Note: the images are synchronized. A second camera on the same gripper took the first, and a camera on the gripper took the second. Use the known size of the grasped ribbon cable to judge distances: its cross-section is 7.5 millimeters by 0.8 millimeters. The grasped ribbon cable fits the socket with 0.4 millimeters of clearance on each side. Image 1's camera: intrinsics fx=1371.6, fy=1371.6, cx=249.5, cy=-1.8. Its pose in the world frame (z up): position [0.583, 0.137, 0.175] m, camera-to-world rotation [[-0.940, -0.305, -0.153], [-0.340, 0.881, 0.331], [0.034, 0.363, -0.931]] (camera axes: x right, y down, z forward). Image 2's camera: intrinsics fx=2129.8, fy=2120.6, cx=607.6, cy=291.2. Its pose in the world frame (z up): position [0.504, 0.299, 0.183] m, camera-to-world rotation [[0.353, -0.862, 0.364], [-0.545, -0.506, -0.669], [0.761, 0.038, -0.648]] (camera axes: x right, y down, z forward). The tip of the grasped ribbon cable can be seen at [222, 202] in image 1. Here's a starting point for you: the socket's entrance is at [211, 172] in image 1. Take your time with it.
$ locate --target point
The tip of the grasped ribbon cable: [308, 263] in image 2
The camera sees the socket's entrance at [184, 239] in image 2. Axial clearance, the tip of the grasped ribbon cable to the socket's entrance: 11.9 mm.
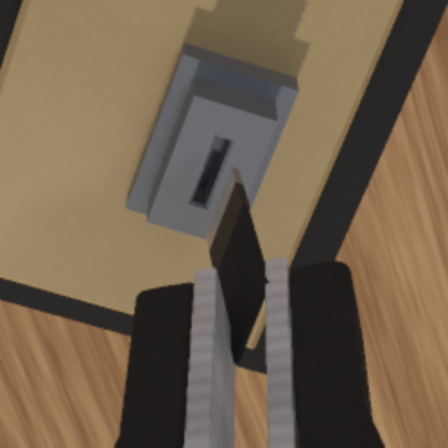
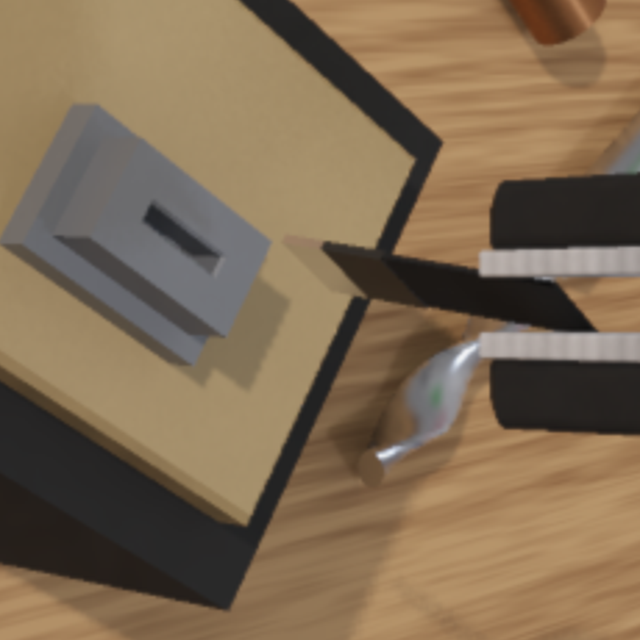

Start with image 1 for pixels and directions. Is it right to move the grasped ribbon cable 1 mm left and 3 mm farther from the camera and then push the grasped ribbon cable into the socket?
Not yet. Tilt the grasped ribbon cable's tail end 4.6° left and 7.7° farther from the camera, pivoting on its tip. Then make that move, and slide it straight in.
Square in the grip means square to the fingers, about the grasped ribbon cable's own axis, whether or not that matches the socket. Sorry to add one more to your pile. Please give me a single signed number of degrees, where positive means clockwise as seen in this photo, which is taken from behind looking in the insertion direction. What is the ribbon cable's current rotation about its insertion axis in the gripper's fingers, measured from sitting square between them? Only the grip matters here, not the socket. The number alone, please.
30.7
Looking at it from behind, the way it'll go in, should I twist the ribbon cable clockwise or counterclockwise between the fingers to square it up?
counterclockwise
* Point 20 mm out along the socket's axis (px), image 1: [212, 274]
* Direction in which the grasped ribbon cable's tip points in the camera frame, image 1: [-0.11, -0.23, 0.97]
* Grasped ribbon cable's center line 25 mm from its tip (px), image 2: [566, 308]
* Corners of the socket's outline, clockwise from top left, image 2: [153, 203], [222, 257], [214, 274], [145, 221]
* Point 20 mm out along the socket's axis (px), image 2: [351, 245]
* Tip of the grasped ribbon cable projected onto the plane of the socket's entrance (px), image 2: [212, 259]
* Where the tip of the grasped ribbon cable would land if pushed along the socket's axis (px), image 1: [220, 146]
